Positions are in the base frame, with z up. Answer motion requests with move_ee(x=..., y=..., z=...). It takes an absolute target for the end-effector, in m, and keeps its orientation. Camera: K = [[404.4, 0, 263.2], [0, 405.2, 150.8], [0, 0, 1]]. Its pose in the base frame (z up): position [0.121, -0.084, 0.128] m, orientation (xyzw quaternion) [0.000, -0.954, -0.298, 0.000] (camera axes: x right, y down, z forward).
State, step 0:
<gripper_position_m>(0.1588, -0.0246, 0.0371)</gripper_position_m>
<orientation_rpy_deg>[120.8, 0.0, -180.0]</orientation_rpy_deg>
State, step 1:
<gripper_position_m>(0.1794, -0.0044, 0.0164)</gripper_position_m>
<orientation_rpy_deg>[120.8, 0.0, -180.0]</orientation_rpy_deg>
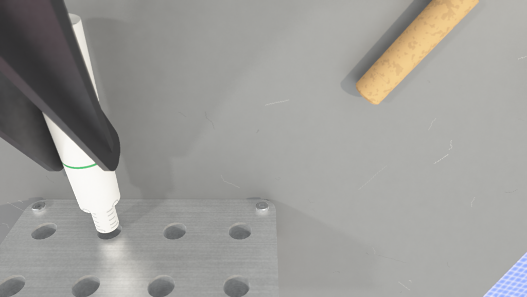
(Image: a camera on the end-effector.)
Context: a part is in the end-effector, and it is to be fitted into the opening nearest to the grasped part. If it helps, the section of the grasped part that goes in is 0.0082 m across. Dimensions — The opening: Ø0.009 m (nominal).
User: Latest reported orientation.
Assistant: [120.8, 0.0, -180.0]
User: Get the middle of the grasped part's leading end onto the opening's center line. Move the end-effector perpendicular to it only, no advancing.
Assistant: move_ee(x=0.1794, y=-0.0044, z=0.0164)
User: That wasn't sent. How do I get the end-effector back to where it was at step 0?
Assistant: move_ee(x=0.1588, y=-0.0246, z=0.0371)
